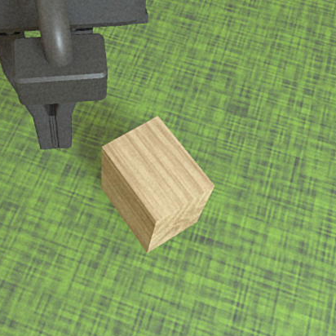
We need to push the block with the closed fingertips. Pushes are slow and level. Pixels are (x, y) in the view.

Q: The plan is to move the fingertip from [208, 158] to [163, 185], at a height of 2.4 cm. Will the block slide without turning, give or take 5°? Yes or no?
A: Yes

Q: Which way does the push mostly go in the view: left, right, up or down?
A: left
